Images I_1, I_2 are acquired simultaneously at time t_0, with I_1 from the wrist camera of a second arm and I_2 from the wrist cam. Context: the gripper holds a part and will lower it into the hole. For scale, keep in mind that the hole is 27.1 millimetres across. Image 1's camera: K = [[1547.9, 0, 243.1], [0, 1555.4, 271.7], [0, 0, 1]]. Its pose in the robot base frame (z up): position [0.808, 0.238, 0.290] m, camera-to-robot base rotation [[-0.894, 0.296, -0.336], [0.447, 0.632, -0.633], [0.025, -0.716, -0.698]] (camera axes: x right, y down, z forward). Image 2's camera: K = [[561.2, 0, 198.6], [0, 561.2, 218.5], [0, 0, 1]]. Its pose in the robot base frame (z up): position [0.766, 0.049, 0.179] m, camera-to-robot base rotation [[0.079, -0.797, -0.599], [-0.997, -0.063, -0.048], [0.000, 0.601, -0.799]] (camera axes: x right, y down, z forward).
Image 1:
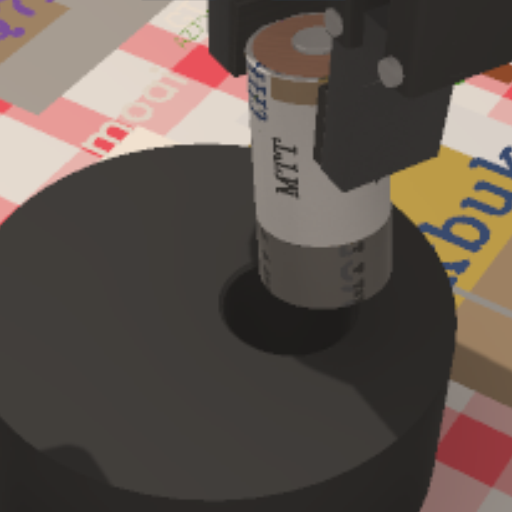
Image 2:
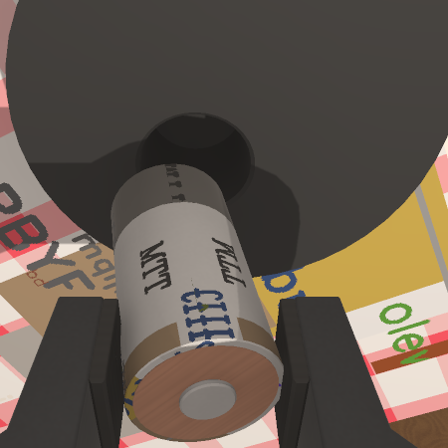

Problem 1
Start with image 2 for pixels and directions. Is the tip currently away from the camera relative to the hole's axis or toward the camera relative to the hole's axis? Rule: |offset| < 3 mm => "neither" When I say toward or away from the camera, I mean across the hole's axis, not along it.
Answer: Away

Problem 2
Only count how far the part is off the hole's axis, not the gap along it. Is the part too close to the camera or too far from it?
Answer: Too far

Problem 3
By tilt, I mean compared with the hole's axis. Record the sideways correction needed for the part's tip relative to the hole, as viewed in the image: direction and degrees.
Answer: Right, 10°

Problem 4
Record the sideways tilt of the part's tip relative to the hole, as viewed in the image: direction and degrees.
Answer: Left, 10°

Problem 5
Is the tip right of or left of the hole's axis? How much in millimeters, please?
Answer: Left, 6 mm

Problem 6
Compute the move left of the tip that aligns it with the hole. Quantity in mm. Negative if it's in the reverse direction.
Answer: -6
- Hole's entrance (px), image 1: (288, 304)
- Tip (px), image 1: (325, 270)
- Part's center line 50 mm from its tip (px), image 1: (317, 44)
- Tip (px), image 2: (168, 212)
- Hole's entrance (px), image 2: (195, 166)
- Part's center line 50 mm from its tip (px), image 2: (207, 396)
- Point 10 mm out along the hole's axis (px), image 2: (195, 190)
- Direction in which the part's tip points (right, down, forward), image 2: [-0.17, -0.59, 0.79]
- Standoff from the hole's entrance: 13 mm
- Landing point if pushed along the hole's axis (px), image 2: (170, 181)
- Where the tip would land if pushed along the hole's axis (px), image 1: (321, 315)

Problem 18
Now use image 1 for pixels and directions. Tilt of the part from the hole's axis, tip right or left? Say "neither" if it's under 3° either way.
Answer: Right

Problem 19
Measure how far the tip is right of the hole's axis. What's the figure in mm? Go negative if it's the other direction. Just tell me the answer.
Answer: 7

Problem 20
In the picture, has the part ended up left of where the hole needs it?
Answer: No
